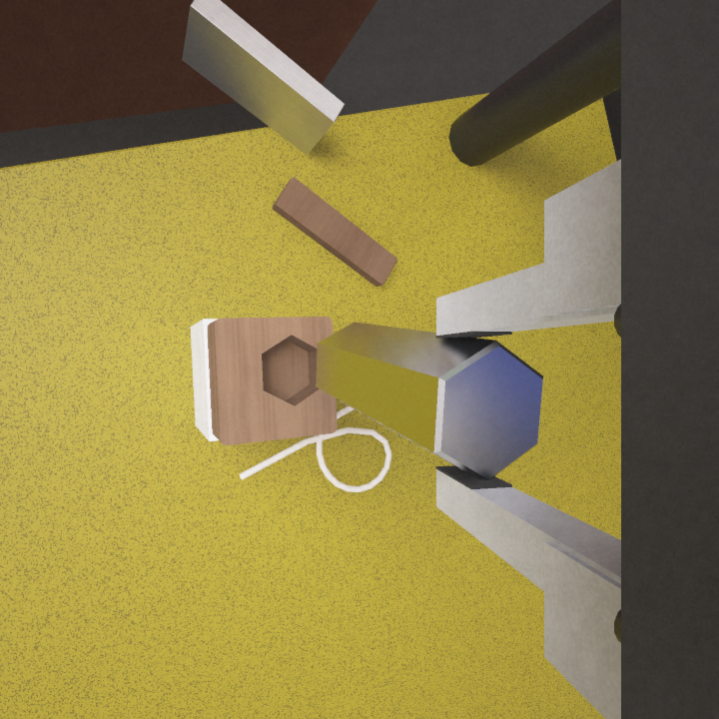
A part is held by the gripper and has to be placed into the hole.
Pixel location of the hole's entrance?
[293, 370]
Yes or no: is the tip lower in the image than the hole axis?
No
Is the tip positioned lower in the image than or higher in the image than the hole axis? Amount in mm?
Higher, 4.5 mm
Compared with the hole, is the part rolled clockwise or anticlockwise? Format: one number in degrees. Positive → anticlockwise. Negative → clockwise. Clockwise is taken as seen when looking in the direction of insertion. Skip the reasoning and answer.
-3
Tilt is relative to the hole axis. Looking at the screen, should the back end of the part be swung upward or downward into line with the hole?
upward
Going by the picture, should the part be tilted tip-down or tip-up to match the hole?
tip-down
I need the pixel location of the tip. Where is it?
[351, 364]
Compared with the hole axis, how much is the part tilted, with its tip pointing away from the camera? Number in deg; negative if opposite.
1
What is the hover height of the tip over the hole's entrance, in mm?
90.7 mm
